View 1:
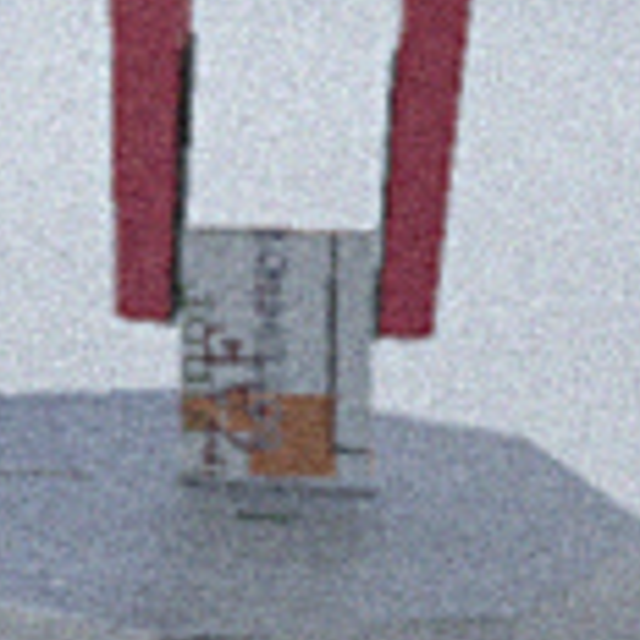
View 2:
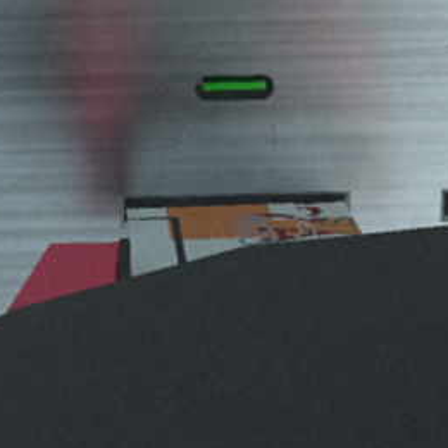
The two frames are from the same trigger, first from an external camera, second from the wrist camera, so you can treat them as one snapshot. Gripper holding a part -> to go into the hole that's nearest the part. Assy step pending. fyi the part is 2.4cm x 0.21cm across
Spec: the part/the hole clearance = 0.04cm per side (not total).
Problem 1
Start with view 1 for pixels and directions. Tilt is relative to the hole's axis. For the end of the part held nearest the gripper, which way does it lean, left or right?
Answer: left
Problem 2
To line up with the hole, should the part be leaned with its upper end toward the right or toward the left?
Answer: Its upper end should be leaned toward the right.
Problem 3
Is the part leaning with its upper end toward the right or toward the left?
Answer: Its upper end is leaning toward the left.
